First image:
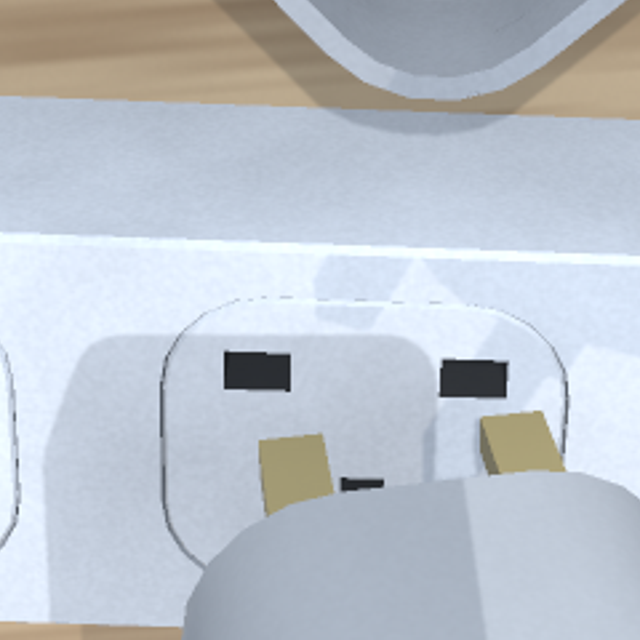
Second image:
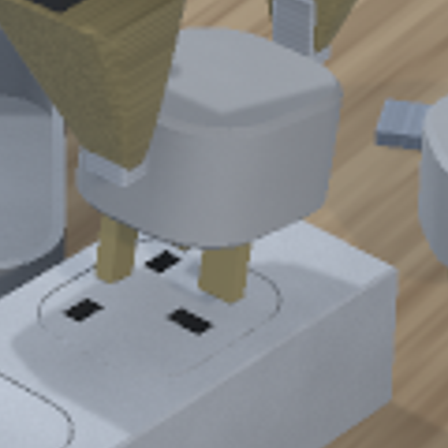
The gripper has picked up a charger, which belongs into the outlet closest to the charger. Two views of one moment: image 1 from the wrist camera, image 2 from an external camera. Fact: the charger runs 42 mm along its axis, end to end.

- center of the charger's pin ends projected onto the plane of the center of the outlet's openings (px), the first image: [401, 482]
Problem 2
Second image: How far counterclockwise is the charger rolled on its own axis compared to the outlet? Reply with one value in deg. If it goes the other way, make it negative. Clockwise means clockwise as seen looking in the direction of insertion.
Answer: 2
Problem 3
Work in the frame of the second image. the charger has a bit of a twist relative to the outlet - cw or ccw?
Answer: ccw
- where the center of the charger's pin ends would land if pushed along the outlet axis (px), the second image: [189, 303]
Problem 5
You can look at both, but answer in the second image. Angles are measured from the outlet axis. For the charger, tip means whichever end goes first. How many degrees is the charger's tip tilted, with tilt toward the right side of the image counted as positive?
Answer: -6°
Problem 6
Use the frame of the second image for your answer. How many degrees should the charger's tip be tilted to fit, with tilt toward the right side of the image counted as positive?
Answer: 6°
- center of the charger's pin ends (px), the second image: [189, 280]
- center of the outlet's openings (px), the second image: [160, 305]
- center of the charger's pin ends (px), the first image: [401, 516]
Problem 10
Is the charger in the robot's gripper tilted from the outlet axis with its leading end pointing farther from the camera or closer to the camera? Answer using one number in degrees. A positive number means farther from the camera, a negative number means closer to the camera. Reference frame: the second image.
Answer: -7
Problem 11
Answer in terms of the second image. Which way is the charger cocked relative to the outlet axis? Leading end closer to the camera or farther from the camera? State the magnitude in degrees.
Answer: closer, 7 deg
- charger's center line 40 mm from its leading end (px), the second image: [216, 86]
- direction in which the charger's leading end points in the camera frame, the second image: [-0.15, 0.87, 0.47]
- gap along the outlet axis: 0.005 m
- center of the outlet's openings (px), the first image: [362, 452]
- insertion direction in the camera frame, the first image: [0.00, -0.36, 0.93]
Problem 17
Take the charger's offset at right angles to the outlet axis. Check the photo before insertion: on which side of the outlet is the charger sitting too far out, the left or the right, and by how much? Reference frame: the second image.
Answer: The right, 5 mm
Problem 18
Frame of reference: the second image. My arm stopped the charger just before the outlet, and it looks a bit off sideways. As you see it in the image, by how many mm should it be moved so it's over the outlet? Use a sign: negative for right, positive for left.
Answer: +5 mm
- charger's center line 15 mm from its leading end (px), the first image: [427, 622]
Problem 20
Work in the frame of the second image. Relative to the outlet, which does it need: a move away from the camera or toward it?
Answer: toward
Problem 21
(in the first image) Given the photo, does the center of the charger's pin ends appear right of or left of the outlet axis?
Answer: right
